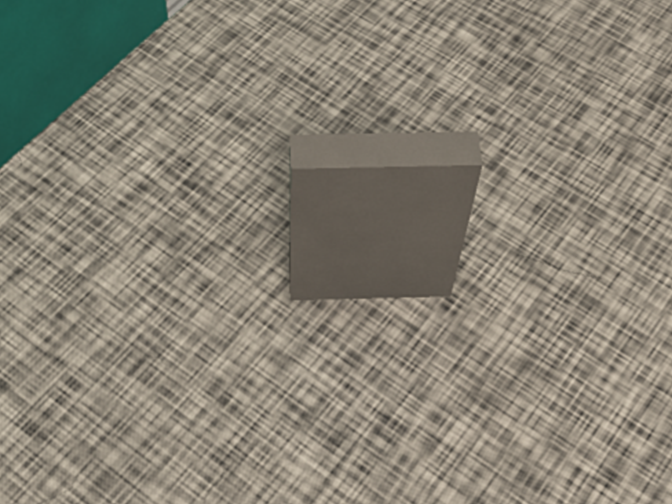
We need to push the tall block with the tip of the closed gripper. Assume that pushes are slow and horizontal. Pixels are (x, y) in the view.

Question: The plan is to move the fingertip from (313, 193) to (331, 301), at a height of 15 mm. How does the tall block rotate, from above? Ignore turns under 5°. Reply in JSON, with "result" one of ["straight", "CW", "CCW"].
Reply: {"result": "CCW"}

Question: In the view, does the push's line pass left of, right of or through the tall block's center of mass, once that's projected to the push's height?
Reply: Left of it

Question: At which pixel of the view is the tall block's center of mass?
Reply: (376, 222)

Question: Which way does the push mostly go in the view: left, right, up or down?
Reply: down
